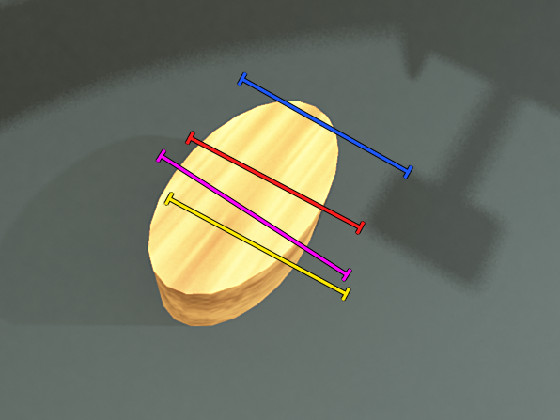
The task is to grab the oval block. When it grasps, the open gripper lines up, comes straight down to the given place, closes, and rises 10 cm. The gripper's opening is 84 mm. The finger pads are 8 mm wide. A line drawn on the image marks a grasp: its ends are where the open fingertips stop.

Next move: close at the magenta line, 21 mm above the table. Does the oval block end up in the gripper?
Yes
